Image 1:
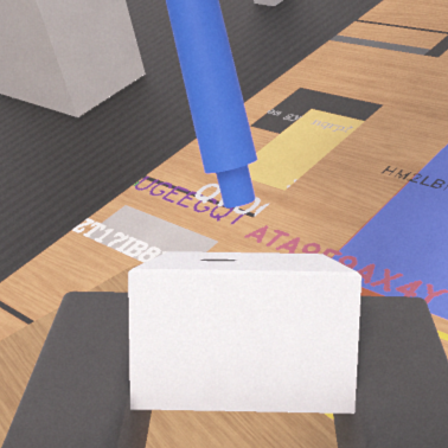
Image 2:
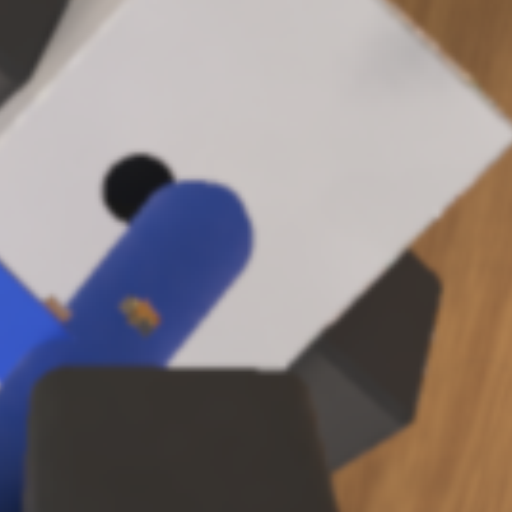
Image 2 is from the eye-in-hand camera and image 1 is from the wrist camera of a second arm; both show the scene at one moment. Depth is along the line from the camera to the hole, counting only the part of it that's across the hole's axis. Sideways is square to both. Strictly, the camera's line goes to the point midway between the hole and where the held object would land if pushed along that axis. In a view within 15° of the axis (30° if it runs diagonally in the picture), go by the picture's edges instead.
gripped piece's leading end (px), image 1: (239, 203)
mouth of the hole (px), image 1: (218, 260)
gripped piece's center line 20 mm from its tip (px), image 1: (203, 47)
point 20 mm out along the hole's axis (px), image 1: (220, 103)
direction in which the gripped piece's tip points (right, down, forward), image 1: [0.23, 0.90, 0.37]
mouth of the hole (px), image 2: (138, 189)
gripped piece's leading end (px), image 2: (213, 215)
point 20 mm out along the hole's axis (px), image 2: (165, 284)
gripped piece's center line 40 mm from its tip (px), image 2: (36, 433)
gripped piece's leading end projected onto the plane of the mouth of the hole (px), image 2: (200, 182)
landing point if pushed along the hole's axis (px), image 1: (239, 259)
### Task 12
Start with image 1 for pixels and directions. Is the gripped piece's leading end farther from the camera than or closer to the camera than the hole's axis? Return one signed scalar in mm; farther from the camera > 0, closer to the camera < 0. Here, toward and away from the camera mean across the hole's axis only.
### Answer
3.0
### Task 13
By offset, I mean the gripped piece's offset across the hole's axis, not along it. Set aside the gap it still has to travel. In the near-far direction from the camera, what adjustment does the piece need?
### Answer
Move it nearer the camera.
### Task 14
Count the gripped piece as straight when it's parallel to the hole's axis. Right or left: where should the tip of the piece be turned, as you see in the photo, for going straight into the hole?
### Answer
left
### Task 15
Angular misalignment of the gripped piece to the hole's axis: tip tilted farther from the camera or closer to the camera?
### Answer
farther
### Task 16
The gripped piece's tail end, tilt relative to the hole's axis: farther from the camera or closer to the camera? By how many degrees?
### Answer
closer, 11.4 deg
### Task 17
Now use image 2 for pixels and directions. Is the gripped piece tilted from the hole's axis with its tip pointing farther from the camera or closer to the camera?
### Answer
farther
